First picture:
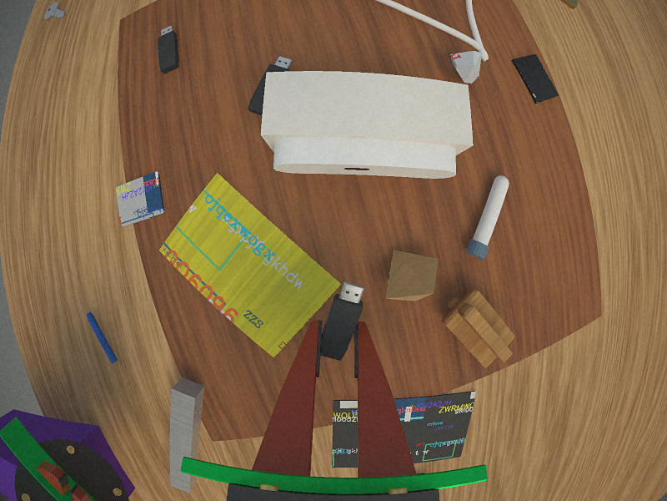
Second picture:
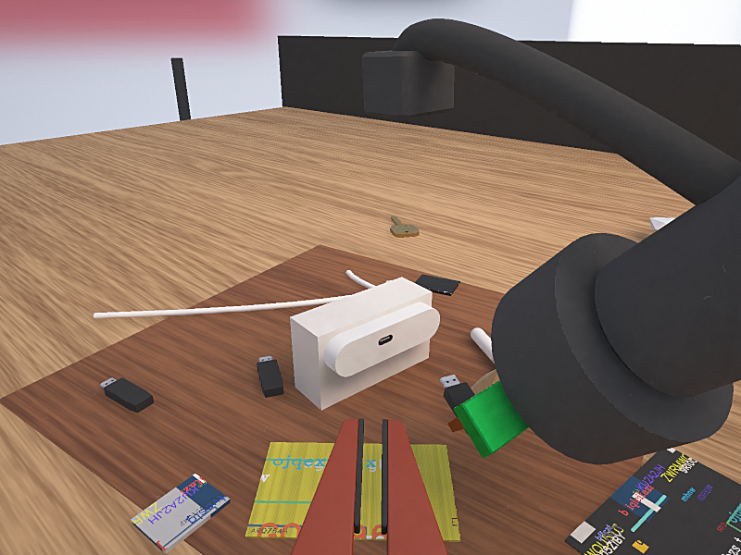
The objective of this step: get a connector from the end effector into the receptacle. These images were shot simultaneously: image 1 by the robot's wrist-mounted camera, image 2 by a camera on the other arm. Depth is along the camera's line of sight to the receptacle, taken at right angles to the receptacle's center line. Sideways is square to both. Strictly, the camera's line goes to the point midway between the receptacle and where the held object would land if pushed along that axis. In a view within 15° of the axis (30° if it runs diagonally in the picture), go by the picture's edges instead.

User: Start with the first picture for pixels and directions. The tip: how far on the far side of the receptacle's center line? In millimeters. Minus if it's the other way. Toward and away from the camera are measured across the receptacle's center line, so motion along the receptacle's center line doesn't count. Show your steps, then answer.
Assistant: The first picture: tip at (354, 284), receptacle at (356, 168)
The second picture: tip at (447, 377), receptacle at (385, 339)
Let g be the gap along the axis, d the offset away from the first picture's camera, and s the offset to the right in the first picture
s ≈ 0.2 mm
In the first picture it looks 43.6 mm out along the axis: 0.98 g + 0.2 d = 43.6
In the second picture it looks -0.6 mm across the axis (down is positive): 0.67 d - 0.74 s = -0.6
Solving: g = 44.6 mm, d = -0.7 mm
Final answer: -0.7

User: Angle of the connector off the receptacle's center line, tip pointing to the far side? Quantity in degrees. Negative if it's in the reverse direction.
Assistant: -14

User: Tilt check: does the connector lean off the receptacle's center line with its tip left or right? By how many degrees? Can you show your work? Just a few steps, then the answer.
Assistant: Tip at (354, 284)
30 mm back along its center line: (333, 345)
If it were straight, that would be at (352, 356)
The difference has a component of 19.8 px left
At about 2.4 px/mm, that's 19.8 / 2.4 = 8.2 mm
Its rear end leans asin(8.2 / 30) = 16° that way, so its tip points right
Final answer: Right, 16°
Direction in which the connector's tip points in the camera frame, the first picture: [0.28, -0.92, -0.29]
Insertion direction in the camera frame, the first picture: [0.02, -1.00, -0.04]
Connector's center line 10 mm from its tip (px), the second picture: (457, 393)
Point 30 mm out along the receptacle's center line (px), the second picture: (425, 365)
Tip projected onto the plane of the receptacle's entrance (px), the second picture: (385, 338)
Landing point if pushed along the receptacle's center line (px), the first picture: (357, 168)
